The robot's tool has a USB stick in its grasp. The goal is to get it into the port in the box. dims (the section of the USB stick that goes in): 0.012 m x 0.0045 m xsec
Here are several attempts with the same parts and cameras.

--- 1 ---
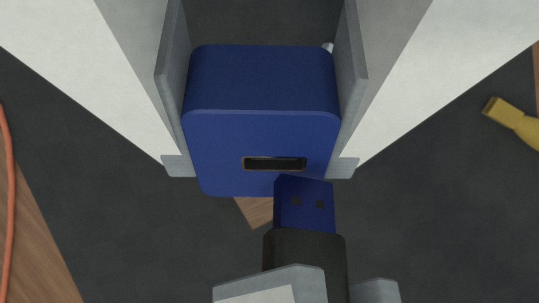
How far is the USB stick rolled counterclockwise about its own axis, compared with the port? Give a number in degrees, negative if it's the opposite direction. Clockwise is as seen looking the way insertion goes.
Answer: -17

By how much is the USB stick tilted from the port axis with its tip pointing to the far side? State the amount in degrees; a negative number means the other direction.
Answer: 0

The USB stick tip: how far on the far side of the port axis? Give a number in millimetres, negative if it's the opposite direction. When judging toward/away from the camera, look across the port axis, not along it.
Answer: 4.4

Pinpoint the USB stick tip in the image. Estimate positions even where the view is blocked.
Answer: [303, 181]

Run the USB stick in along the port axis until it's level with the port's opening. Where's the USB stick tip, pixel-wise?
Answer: [302, 172]

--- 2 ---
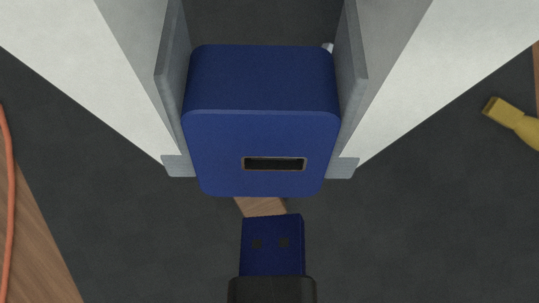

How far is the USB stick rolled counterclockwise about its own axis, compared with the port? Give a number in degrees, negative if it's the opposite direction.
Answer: 16

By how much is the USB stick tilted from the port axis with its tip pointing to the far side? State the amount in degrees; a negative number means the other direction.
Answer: 0

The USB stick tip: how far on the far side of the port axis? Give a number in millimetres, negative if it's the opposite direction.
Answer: 3.8

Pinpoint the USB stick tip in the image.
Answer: [273, 219]

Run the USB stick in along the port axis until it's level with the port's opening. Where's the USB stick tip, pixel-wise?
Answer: [273, 172]

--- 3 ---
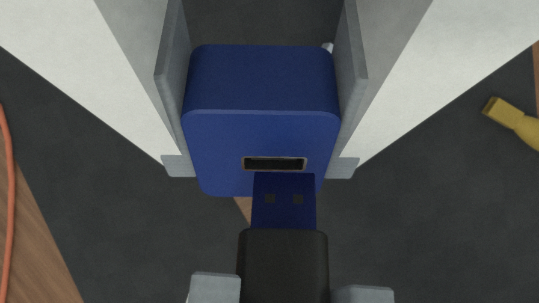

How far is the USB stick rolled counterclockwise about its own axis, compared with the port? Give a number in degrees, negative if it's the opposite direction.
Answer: 3

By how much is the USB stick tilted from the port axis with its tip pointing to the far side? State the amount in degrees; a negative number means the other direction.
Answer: -1

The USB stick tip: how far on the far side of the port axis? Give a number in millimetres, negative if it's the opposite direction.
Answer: -1.2

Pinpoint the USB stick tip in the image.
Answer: [284, 177]

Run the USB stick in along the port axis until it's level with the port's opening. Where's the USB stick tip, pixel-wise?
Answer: [284, 160]

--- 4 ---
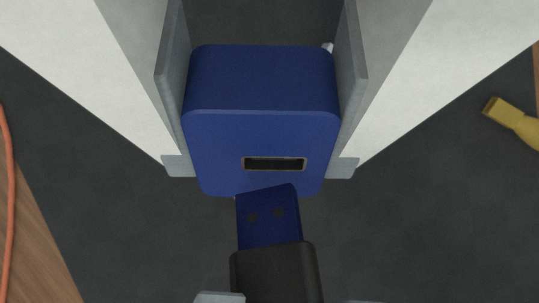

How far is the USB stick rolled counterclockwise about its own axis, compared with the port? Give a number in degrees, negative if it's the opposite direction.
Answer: 19

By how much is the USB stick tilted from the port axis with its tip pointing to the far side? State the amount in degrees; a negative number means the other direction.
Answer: -1

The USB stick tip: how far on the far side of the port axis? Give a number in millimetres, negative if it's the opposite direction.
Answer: 1.4

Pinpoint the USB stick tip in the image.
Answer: [265, 192]

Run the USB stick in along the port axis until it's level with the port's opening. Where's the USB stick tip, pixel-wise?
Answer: [265, 167]

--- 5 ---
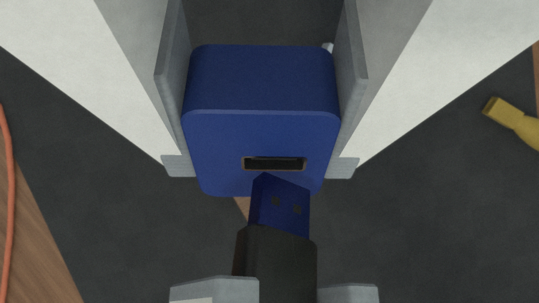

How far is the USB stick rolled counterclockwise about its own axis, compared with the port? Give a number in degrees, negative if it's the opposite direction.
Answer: -31

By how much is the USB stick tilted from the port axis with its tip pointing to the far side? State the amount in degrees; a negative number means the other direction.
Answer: 4

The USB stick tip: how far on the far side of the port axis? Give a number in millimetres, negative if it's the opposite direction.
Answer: 3.5

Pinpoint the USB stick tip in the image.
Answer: [282, 184]

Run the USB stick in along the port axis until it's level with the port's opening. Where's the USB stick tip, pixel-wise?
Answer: [281, 171]

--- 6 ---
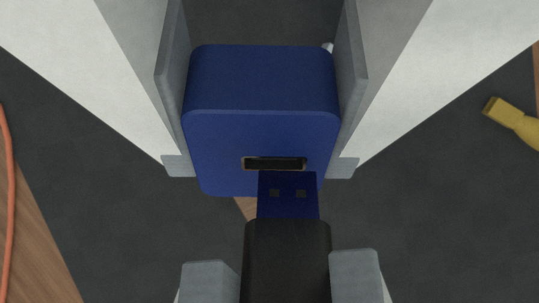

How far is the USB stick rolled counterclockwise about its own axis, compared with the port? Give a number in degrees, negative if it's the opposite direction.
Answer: 1

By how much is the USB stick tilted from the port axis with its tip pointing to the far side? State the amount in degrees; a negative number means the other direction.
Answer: 7

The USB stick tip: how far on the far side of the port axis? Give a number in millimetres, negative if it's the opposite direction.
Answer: 2.1

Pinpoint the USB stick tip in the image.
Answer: [287, 176]

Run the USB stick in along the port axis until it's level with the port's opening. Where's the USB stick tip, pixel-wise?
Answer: [286, 168]

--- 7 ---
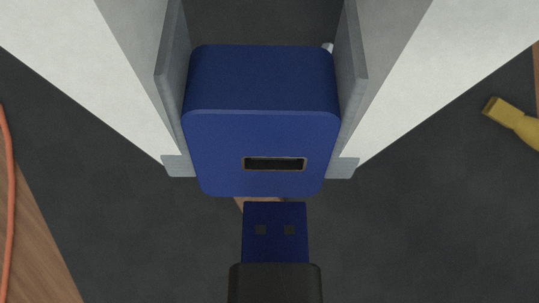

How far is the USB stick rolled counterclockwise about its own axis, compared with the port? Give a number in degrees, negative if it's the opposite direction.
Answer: 0

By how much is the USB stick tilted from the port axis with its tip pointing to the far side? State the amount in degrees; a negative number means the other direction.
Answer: 0

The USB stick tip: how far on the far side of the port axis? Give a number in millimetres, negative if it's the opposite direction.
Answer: 0.0

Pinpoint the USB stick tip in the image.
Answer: [274, 205]

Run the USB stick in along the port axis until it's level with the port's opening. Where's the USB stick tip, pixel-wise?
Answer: [273, 163]

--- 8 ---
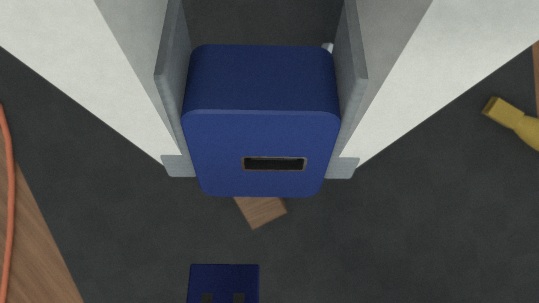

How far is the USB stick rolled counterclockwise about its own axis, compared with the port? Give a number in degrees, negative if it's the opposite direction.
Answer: 0

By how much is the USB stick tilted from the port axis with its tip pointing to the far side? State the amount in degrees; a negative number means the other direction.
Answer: -1

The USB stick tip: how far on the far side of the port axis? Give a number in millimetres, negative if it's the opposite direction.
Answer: 0.0

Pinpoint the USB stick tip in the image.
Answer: [225, 266]

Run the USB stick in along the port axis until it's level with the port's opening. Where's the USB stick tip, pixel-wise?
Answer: [232, 162]
